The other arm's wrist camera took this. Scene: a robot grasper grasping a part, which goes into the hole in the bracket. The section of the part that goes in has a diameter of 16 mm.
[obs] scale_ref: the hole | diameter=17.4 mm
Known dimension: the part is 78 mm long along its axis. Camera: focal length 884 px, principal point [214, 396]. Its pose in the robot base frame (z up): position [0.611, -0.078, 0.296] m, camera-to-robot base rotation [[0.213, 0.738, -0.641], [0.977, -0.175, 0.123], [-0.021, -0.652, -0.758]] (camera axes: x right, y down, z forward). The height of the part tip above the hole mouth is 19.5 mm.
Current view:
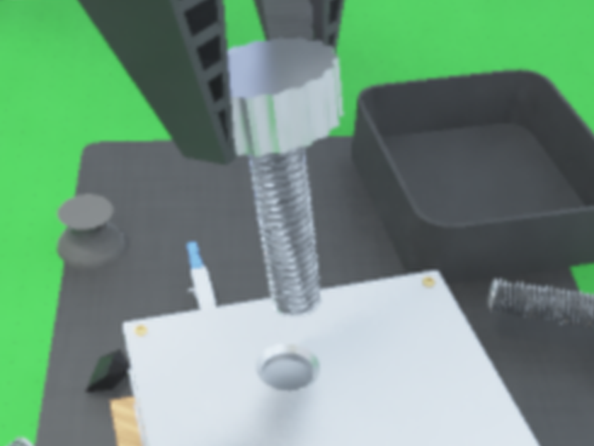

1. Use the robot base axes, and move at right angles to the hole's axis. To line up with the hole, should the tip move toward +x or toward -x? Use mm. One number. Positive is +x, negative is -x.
9
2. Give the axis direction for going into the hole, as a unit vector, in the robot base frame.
[0.00, 0.00, -1.00]
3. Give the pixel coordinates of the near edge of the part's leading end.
[295, 317]
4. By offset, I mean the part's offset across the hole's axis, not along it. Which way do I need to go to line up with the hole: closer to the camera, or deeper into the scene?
Closer to the camera.
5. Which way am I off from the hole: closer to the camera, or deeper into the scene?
Deeper into the scene.
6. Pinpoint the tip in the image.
[297, 303]
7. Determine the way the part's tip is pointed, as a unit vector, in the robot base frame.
[0.16, 0.12, -0.98]
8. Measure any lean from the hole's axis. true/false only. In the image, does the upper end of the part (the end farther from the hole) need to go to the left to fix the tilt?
false
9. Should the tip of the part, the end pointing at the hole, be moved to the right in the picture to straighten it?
No
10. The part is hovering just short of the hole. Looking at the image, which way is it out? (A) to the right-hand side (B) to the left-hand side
A
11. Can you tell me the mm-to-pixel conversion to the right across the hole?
3.0
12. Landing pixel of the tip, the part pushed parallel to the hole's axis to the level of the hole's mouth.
[294, 346]
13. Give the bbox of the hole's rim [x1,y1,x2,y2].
[261, 348, 314, 386]
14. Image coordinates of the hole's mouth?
[287, 367]
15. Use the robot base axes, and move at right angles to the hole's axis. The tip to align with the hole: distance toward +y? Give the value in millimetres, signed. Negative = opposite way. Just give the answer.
-5
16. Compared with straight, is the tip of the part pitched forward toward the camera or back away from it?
The tip is pitched forward toward the camera.
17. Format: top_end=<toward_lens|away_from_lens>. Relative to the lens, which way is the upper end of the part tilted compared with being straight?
top_end=away_from_lens
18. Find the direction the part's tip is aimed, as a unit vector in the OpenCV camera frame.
[0.17, 0.74, 0.65]
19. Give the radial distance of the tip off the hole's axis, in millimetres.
10 mm
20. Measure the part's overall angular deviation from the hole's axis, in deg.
12 deg
